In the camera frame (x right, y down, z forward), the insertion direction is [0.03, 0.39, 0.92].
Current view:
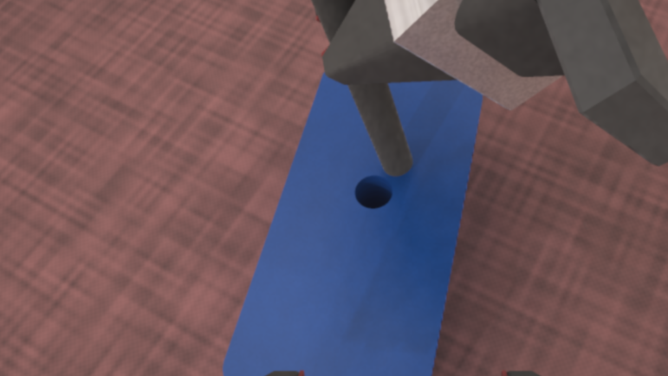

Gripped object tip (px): (397, 163)
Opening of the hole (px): (373, 191)
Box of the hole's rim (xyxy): [354, 175, 392, 208]
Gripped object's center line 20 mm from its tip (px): (379, 114)
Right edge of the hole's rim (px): (392, 189)
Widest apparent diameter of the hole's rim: 38 px
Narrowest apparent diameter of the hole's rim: 33 px
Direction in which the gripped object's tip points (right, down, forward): [0.20, 0.42, 0.88]
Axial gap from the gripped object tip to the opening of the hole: 1.4 mm
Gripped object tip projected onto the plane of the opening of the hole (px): (397, 166)
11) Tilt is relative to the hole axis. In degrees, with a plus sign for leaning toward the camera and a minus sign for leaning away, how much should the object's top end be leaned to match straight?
+4°
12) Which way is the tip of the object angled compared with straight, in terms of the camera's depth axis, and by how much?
Toward the camera, 4°
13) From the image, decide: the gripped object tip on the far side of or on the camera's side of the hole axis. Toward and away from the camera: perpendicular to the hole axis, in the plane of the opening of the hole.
Far side
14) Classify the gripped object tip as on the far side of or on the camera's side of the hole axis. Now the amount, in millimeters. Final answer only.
7.1 mm to the far side
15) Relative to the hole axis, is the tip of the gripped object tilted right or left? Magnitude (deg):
10° right
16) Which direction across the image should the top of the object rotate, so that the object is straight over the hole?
Right
